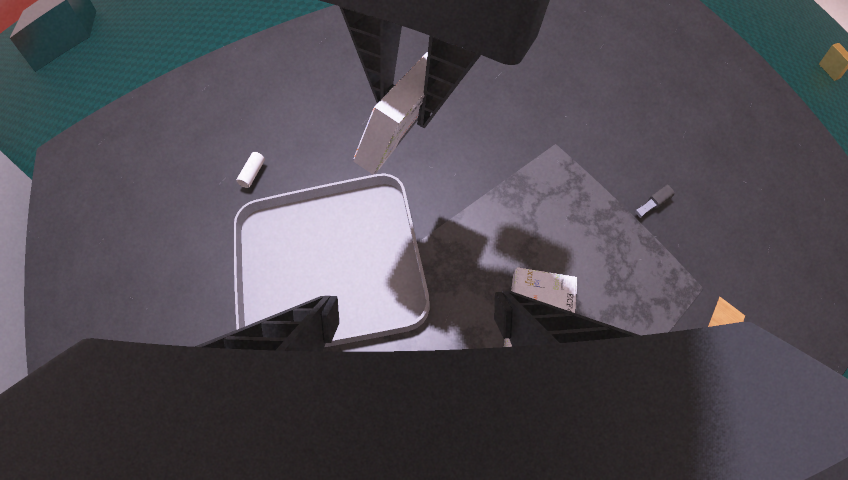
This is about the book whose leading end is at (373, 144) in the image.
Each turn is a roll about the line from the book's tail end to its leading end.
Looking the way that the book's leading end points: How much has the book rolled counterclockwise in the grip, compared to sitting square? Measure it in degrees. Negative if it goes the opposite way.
14.9
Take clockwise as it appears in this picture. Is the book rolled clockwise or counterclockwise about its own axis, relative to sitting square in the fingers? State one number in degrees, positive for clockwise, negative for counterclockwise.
14.9
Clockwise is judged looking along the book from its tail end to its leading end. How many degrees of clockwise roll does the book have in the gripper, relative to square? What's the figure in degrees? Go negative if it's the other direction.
-14.9
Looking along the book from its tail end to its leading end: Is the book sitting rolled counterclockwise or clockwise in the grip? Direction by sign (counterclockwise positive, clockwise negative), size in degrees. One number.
14.9
